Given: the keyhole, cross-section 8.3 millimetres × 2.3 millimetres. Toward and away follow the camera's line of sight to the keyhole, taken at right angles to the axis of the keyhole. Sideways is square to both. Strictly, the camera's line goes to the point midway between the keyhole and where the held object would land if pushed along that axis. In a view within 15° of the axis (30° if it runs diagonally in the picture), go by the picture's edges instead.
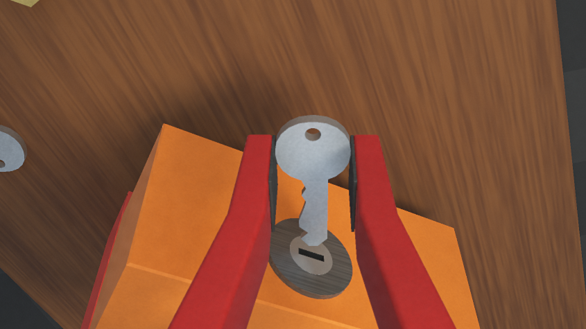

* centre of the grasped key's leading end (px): (313, 243)
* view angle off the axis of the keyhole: 48°
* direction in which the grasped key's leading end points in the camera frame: [0.00, 0.78, 0.62]
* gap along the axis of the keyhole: 4 mm
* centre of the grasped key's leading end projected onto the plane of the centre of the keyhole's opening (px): (307, 251)

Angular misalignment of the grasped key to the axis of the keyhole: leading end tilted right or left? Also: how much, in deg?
24° right

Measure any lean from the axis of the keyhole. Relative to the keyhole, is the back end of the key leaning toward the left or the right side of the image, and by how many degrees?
Toward the left side, 24 degrees

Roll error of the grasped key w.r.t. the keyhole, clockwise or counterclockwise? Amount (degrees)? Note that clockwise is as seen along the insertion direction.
2° clockwise
